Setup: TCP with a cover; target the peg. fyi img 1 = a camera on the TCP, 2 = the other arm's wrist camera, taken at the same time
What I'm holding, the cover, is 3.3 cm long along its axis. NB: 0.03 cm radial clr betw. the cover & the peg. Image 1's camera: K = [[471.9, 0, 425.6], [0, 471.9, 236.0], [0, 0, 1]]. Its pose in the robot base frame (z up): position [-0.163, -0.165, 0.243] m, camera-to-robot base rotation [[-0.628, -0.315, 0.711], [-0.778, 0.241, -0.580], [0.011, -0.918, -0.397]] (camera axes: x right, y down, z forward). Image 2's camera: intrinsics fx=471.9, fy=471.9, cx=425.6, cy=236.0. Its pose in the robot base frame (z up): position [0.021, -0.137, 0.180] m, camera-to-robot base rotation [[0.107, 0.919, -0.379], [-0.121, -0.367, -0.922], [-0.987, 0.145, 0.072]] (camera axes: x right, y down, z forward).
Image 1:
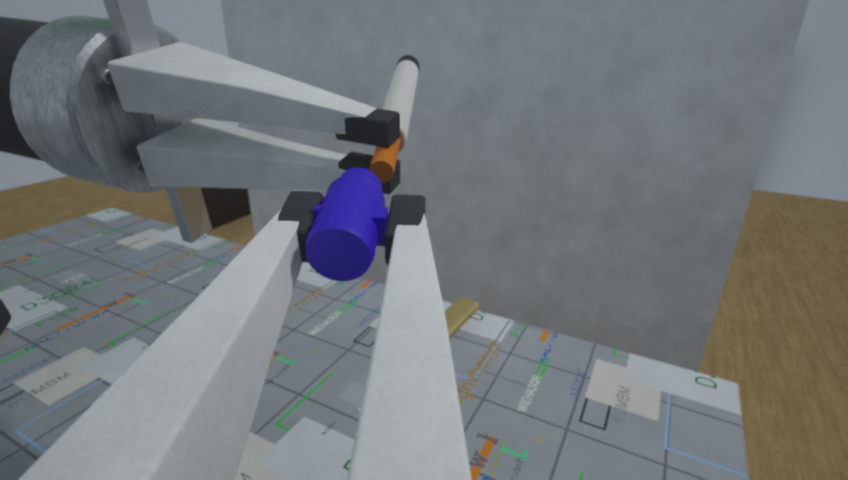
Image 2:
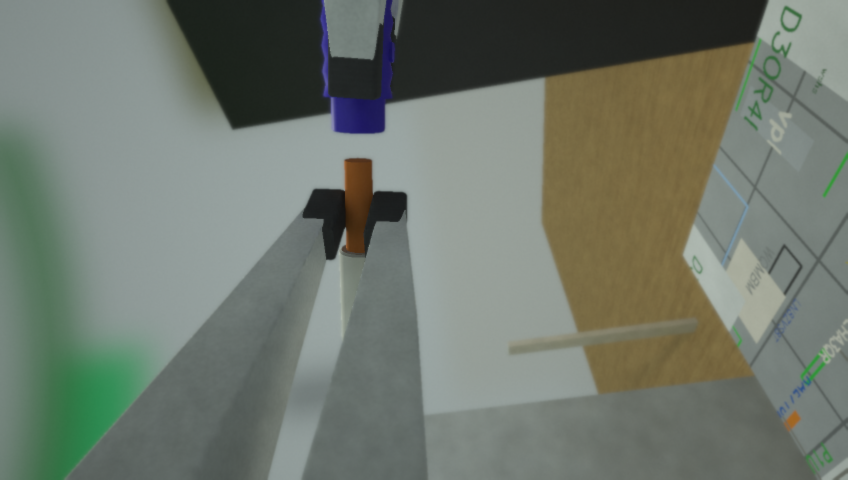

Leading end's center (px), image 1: (359, 187)
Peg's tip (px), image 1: (381, 172)
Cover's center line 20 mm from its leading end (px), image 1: (348, 225)
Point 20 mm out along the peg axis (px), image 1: (372, 205)
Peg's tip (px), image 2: (358, 160)
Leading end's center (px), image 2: (358, 131)
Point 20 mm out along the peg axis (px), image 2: (357, 80)
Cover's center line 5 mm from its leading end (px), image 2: (358, 110)
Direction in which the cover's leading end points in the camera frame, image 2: [-0.03, 0.95, 0.32]
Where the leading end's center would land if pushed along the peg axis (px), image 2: (359, 164)
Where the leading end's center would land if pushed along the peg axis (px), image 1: (363, 174)
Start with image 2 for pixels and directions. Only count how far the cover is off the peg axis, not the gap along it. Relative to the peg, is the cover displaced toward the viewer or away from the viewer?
Toward the viewer
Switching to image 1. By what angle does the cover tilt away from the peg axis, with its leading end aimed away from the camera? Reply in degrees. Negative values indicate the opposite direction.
-0.1
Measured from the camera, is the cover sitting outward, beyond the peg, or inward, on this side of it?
Outward
